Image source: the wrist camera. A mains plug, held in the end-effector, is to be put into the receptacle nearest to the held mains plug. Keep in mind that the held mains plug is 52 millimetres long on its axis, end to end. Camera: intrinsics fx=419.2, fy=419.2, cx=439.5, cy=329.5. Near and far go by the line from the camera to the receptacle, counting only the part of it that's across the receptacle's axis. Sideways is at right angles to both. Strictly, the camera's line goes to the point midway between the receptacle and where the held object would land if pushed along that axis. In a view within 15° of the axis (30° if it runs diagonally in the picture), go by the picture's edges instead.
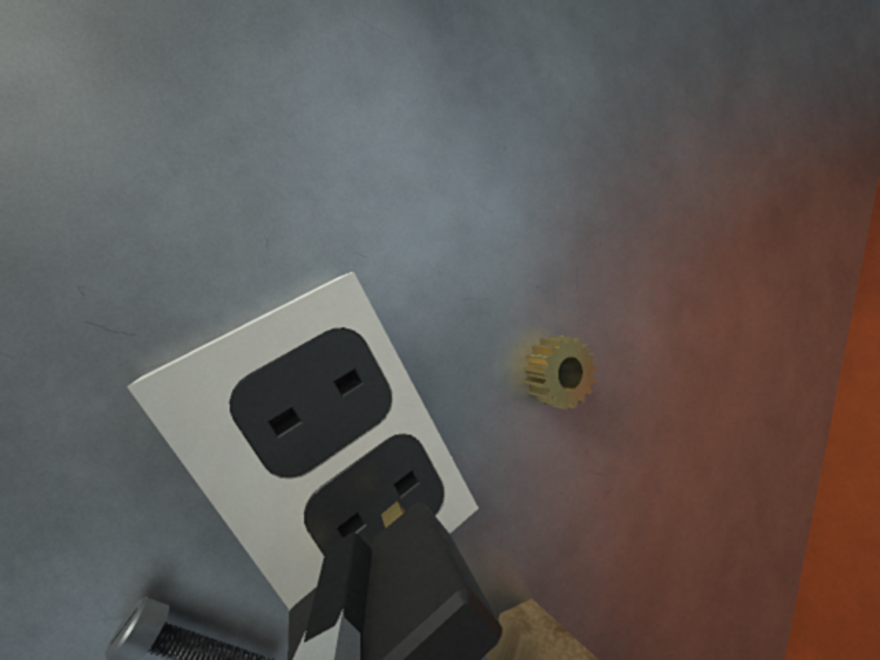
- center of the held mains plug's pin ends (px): (364, 534)
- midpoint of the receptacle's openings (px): (380, 504)
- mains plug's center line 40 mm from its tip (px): (390, 644)
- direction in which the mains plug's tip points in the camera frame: [-0.32, -0.15, 0.94]
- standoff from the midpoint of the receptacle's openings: 7 mm
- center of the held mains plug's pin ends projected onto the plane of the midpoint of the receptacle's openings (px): (358, 525)
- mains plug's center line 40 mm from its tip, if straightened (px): (416, 615)
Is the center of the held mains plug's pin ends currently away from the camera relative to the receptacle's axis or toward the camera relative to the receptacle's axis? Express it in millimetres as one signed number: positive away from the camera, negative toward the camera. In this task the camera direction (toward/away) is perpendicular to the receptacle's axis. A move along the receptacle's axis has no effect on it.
0
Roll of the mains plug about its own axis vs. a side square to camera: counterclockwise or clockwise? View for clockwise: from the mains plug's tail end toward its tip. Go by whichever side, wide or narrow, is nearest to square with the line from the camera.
counterclockwise
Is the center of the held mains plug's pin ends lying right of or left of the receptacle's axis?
left
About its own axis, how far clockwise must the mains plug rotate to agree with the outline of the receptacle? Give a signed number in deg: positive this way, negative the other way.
8.5
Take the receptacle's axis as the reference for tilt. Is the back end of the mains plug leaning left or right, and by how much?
Left, 11.0°
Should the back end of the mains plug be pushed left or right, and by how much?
Right, 11.0°
